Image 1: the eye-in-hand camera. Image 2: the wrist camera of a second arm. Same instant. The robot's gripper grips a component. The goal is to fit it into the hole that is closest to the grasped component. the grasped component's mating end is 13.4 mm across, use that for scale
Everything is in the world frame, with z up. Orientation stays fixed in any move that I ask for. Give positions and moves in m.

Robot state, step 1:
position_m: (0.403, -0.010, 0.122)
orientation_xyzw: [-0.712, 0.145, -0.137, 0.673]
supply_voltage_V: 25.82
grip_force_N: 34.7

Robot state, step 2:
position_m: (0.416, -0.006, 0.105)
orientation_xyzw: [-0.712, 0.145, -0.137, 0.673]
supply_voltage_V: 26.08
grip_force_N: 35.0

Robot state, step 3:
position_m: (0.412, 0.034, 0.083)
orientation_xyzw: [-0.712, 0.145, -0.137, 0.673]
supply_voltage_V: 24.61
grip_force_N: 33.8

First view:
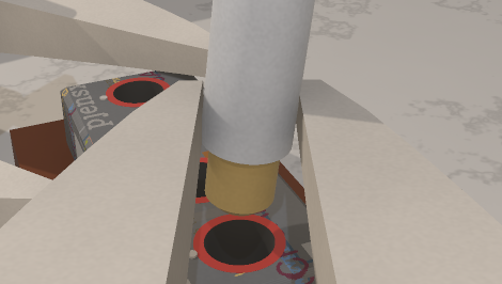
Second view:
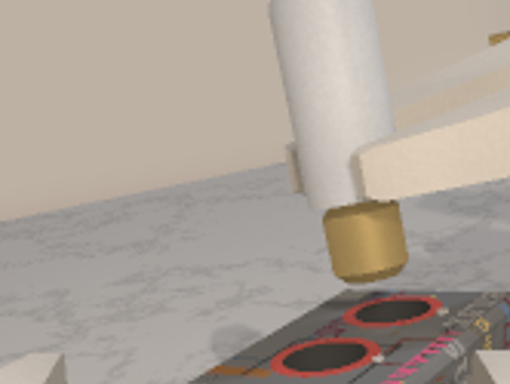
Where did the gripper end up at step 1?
(0.403, -0.010, 0.122)
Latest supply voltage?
24.61 V
